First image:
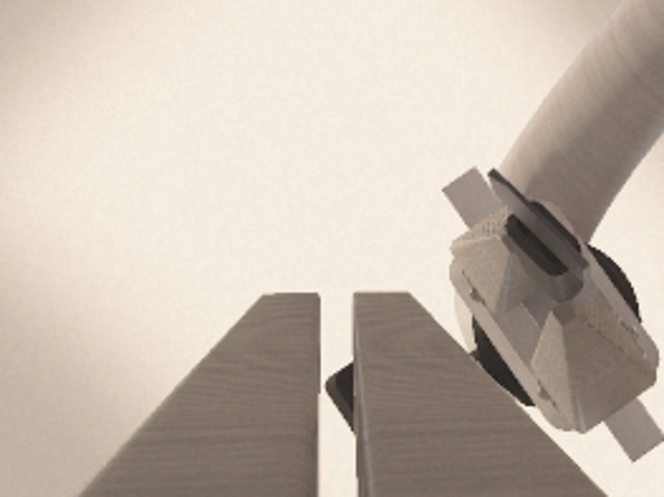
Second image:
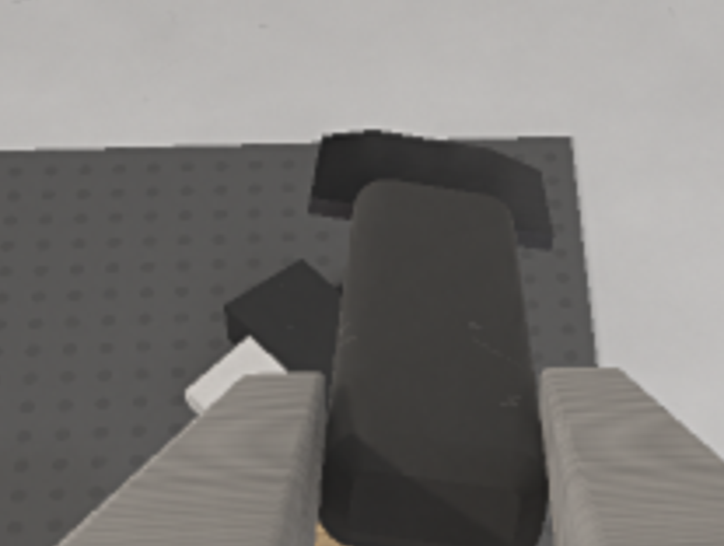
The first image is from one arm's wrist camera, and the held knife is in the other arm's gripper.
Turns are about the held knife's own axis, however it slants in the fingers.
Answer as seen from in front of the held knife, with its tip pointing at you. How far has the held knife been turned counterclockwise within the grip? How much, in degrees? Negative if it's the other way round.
+10
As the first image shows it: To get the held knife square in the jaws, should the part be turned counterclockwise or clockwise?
Clockwise
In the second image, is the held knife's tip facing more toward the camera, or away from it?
Away
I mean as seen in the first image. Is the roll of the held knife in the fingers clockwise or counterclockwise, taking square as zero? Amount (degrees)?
10° counterclockwise
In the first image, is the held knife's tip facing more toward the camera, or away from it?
Toward
